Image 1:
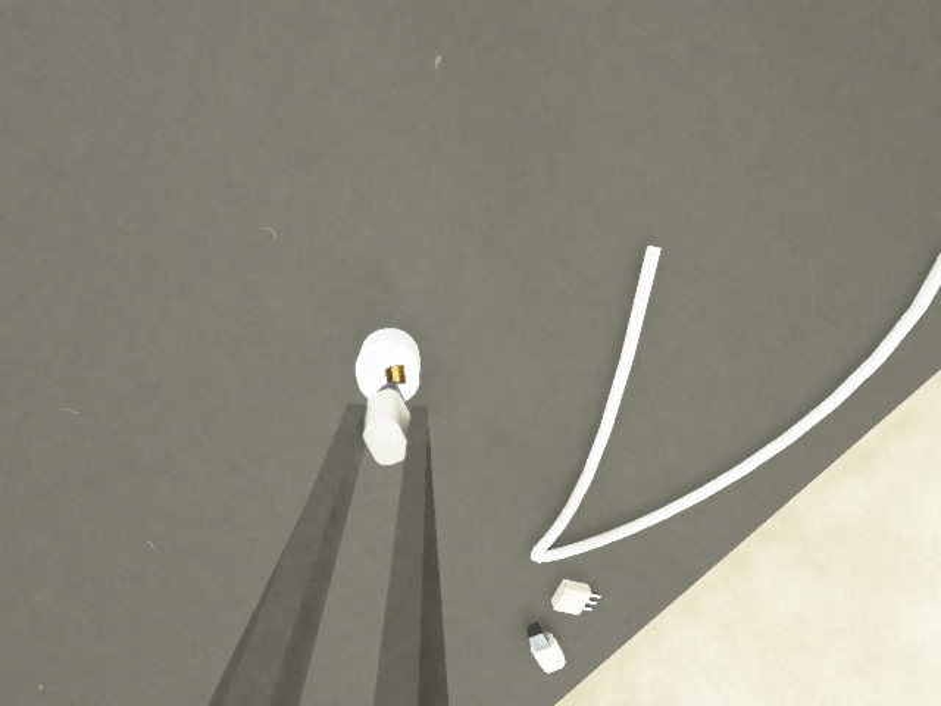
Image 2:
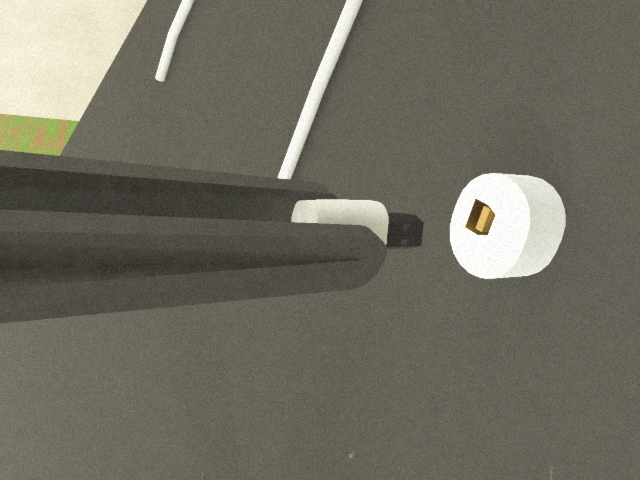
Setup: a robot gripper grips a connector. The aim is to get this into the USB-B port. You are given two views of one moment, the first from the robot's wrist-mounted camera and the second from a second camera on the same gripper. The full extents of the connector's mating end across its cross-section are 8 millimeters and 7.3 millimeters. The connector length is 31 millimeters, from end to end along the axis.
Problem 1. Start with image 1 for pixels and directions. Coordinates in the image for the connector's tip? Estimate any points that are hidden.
[390, 393]

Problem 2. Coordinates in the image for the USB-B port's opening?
[395, 375]

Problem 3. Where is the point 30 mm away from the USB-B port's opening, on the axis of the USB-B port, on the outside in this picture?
[389, 413]

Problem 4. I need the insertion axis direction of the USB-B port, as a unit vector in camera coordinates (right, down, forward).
[-0.09, -0.37, 0.92]

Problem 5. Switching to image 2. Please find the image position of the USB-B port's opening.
[480, 218]

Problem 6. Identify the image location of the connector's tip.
[412, 231]

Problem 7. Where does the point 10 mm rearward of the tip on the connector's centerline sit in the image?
[380, 232]

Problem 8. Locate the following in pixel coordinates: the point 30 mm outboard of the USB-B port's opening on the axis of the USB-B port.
[395, 218]

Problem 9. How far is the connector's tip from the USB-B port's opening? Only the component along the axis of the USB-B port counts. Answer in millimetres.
22.7 mm

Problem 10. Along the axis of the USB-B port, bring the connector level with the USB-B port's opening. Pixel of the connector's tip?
[475, 231]

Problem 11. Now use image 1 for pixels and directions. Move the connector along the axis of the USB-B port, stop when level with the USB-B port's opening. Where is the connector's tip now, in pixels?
[394, 366]

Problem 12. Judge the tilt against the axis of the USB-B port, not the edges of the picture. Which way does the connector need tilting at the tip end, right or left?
Right

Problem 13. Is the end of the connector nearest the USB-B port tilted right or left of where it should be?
left

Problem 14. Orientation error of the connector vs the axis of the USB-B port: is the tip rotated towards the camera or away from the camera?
Away

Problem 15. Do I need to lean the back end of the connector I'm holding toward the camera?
No.

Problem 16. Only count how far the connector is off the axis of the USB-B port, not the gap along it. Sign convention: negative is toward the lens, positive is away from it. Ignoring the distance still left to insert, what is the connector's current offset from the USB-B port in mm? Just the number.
-3.5

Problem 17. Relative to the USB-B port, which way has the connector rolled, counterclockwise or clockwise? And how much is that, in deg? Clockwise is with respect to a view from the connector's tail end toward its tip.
16° counterclockwise

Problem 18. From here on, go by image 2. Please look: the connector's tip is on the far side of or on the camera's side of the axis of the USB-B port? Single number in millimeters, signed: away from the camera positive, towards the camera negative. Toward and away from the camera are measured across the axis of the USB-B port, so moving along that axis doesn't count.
1.8

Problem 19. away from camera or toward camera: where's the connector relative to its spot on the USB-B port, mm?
away from camera, 1.8 mm
